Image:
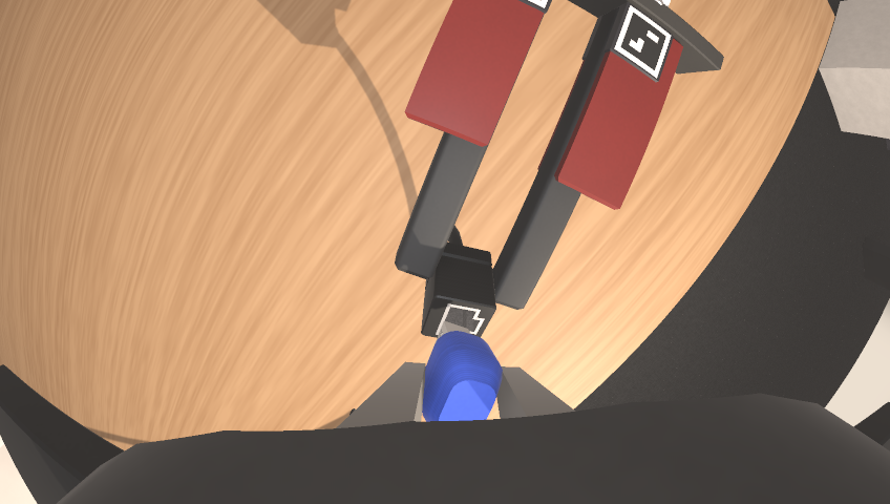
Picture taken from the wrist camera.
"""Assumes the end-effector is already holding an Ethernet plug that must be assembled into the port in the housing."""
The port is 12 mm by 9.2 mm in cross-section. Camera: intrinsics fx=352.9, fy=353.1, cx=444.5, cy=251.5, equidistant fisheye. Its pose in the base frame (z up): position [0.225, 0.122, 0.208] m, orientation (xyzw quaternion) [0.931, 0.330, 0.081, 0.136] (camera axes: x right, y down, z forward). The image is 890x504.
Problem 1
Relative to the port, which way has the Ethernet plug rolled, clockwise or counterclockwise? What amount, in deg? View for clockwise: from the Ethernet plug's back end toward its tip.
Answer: 7° clockwise
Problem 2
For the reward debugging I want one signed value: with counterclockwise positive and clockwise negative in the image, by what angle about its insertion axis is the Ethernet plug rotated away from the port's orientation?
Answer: -7°
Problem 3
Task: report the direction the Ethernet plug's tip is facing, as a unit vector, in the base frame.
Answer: [0.11, -0.18, -0.98]
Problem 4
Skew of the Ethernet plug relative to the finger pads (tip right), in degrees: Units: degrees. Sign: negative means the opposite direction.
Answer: -6
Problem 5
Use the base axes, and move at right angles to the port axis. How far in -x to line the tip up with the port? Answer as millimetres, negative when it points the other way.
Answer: -2.3
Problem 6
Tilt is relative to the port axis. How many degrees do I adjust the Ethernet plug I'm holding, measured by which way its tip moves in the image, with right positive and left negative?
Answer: 7°
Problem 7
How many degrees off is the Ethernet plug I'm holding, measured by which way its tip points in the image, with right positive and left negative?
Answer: -7°
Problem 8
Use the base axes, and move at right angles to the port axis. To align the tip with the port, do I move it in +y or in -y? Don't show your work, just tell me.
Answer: +y
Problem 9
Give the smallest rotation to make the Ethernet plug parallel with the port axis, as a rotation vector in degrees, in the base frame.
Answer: [31, 16, 0]
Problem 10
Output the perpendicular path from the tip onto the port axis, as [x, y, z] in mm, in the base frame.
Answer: [2.3, 1.0, -0.1]
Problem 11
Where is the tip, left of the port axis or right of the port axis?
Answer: left
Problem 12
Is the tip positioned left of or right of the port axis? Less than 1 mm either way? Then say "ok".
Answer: left
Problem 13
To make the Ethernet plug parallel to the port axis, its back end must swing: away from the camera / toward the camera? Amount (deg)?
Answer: 34° away
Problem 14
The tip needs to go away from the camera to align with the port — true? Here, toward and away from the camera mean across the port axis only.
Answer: yes
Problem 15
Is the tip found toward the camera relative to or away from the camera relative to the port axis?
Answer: toward
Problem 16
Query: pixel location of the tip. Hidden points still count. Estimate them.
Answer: x=447, y=344
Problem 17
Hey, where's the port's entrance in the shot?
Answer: x=457, y=322
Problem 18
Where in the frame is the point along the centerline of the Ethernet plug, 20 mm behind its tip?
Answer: x=458, y=379
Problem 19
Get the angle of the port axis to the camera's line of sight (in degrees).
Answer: 52
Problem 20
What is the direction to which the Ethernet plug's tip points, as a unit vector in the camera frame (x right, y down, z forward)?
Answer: [-0.09, -0.10, 0.99]
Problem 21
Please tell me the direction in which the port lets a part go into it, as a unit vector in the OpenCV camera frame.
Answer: [0.03, -0.64, 0.77]
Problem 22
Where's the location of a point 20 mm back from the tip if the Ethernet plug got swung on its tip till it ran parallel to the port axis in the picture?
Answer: x=445, y=416
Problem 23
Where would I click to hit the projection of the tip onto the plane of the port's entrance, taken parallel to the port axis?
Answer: x=448, y=320
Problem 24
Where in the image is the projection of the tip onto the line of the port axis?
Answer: x=457, y=346
